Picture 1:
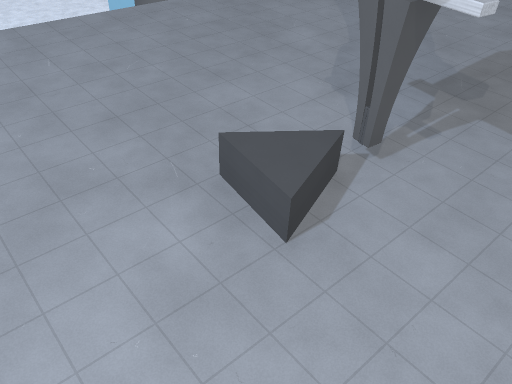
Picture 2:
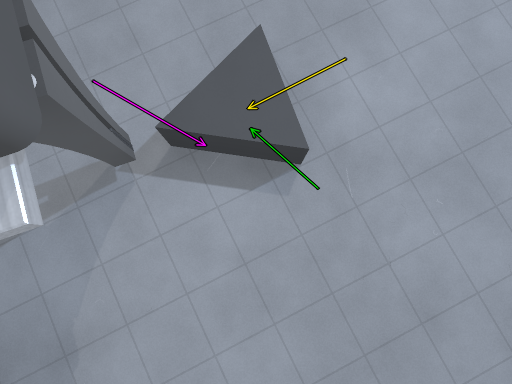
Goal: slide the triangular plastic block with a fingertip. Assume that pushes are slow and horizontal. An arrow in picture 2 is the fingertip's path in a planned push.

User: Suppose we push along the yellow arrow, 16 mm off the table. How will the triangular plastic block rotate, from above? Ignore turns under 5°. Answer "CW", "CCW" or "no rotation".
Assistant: no rotation
